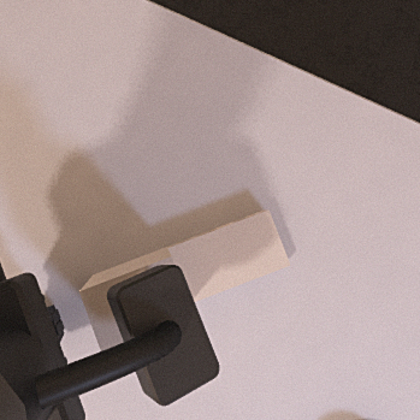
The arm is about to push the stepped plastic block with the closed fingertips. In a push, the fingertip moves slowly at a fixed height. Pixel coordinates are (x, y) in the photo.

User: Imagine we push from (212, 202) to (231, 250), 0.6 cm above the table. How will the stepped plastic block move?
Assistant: It slides, and turns clockwise by about 20° (seen from above).
